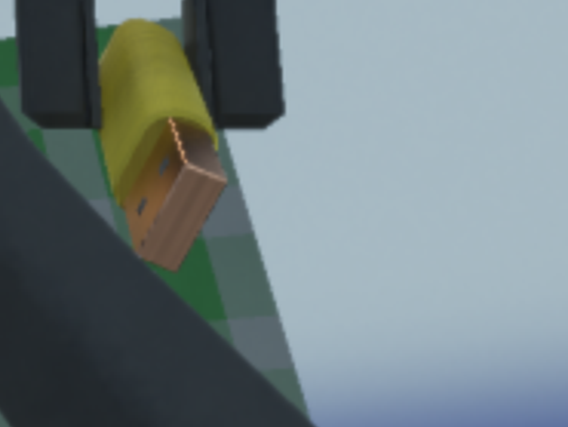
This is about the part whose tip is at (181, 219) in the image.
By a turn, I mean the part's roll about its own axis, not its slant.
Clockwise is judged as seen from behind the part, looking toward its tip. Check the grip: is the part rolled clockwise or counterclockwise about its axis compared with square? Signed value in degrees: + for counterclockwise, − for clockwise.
26
